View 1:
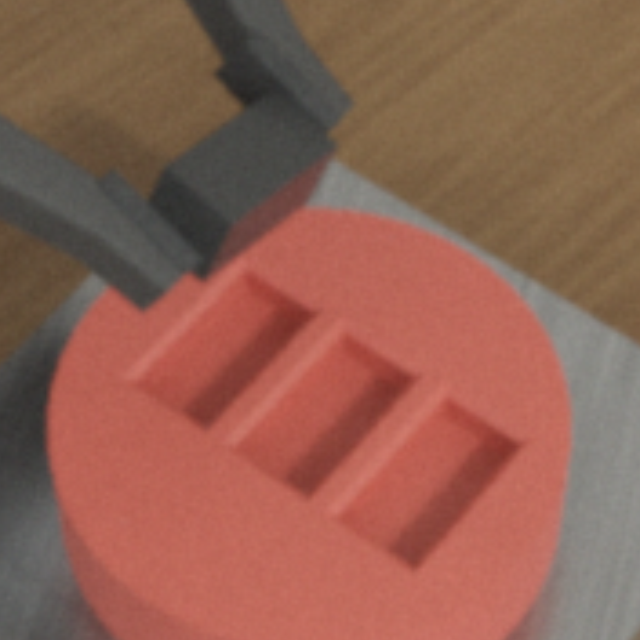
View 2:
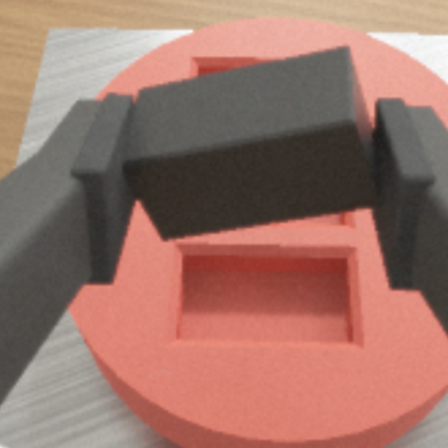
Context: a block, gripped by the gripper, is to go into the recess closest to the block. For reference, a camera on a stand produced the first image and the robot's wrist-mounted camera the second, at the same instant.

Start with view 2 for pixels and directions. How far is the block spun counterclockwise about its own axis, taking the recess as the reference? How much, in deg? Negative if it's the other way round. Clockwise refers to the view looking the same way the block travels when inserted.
0
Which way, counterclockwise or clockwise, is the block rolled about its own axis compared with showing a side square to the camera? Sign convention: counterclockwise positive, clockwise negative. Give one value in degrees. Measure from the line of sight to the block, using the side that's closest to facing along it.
-19
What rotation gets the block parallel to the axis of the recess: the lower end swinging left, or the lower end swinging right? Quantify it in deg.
Left, 18 degrees
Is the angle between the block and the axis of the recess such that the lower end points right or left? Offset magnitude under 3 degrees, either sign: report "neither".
Right
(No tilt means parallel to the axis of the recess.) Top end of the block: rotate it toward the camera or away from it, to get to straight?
Toward
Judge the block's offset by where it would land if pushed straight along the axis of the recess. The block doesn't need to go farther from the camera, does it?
No, it doesn't.
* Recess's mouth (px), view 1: [225, 341]
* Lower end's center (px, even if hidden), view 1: [222, 216]
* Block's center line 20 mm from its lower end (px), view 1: [254, 153]
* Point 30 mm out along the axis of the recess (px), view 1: [220, 263]
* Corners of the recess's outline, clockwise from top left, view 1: [245, 263], [314, 307], [204, 422], [135, 375]
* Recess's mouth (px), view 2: [265, 294]
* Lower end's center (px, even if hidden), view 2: [270, 184]
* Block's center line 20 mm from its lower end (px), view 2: [235, 102]
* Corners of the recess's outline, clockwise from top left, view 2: [182, 251], [348, 254], [354, 340], [175, 336]
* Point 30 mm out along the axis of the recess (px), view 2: [268, 235]
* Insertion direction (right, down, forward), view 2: [-0.01, 0.62, 0.78]
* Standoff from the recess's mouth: 47.6 mm
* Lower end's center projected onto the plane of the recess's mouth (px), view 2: [265, 289]
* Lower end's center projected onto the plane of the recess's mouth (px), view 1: [229, 343]
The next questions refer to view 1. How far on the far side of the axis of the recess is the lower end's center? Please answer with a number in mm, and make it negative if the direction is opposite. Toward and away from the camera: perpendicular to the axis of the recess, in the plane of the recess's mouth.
-0.7
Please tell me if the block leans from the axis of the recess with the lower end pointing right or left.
Left
